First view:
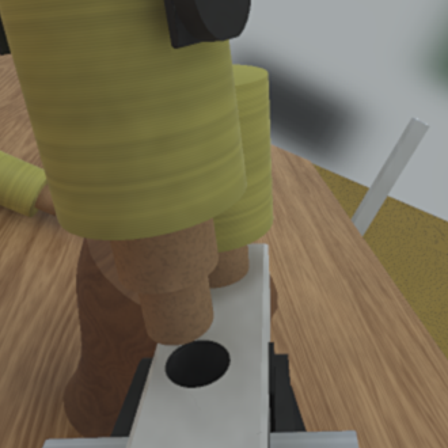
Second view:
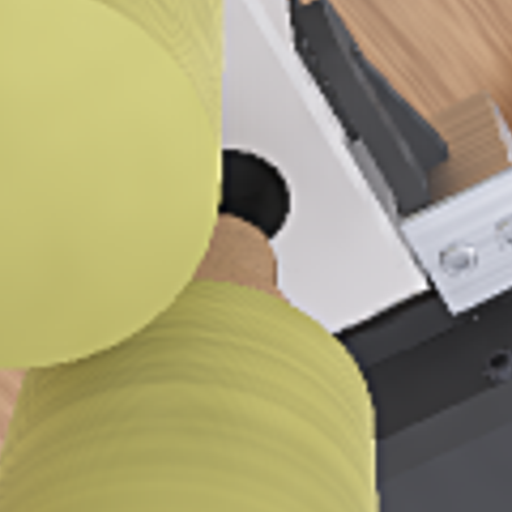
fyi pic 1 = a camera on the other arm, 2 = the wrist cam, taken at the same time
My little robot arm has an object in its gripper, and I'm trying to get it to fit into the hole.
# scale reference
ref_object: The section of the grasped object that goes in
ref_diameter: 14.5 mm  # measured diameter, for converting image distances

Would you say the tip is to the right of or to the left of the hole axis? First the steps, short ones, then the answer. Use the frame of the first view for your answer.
Tip at (181, 323), hole at (197, 362)
Gap along the axis ≈ 11.7 mm
Pushed straight in, it lands at (186, 365)
Its miss has a component of 12.1 px to the left
Scale that way ≈ 4.53 px/mm
Offset = 12.1 / 4.53 = 2.7 mm
Answer: left

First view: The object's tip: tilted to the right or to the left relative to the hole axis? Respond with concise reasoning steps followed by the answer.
Tip at (181, 323)
50 mm back along its center line: (136, 97)
If it were straight, that would be at (153, 96)
The difference has a component of 17.2 px to the left
At about 5.7 px/mm, that's 17.2 / 5.7 = 3.0 mm
Its back end leans asin(3.0 / 50) = 3° that way, so its tip points to the right
Answer: right

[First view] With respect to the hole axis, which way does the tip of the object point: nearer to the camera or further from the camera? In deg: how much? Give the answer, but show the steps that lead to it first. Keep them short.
If it were straight, the object would be seen about 52° from end-on
It's seen about 53° from end-on
Its back end leans 53 - 52 = 1° further from the camera, so its tip points nearer to the camera
Answer: nearer, 1 degree
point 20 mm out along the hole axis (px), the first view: (189, 288)
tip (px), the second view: (216, 264)
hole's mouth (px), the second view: (231, 202)
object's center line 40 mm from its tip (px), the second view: (187, 492)
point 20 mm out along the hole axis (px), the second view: (231, 287)
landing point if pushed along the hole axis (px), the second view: (217, 216)

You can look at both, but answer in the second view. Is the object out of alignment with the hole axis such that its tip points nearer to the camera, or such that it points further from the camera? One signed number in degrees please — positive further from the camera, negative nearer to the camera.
-2

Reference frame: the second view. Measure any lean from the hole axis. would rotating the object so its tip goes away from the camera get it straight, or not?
yes

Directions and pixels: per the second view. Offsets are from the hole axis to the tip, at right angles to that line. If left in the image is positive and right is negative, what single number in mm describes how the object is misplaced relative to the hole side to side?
+1.8 mm

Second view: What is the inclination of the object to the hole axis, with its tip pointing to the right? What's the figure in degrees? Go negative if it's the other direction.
3

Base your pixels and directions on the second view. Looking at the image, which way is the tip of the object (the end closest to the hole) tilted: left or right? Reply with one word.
right
